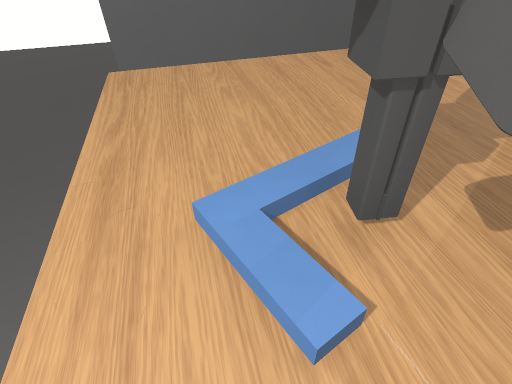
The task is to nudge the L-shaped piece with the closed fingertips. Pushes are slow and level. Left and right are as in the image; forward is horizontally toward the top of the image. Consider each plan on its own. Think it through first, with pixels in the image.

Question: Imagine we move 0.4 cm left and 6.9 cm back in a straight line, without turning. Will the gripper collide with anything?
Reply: Path of the gripper's tip: (370, 208) to (407, 312)
Height above the table: 0.9 cm to 0.9 cm
Nothing is in the way.
Answer: No

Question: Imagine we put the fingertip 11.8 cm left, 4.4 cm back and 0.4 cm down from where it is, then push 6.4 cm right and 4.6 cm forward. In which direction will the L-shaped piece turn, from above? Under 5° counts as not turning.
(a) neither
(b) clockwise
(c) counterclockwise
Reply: Center of mass: (300, 199)
Path: (163, 275) to (281, 213)
The line of the push goes through the center of mass.
That leaves almost no lever to turn it.
Answer: a

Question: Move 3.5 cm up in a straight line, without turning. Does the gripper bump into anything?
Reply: Path of the gripper's tip: (370, 208) to (384, 160)
Height above the table: 0.9 cm to 4.3 cm
Nothing is in the way.
Answer: No.
